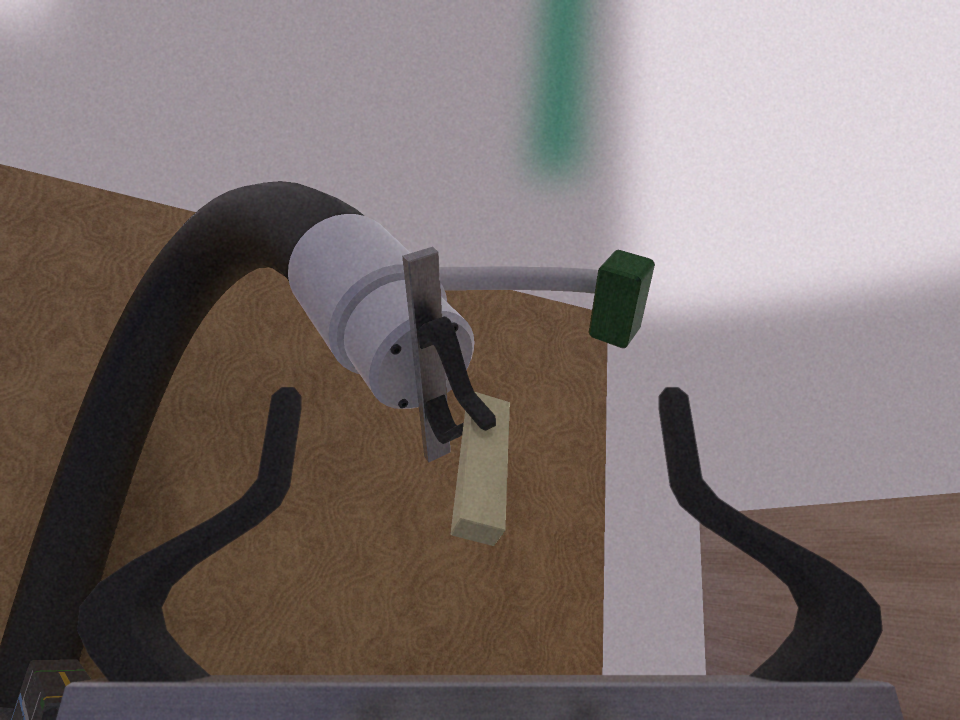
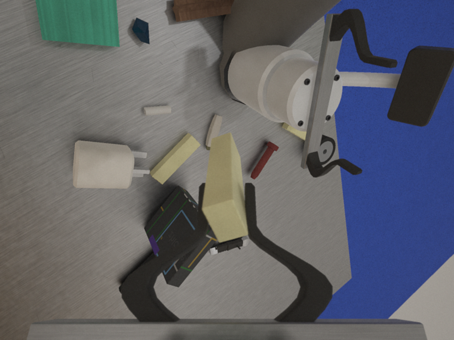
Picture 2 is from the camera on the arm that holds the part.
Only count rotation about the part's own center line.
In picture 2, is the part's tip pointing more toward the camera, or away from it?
Away

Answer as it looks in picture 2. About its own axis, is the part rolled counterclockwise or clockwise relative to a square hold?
Counterclockwise
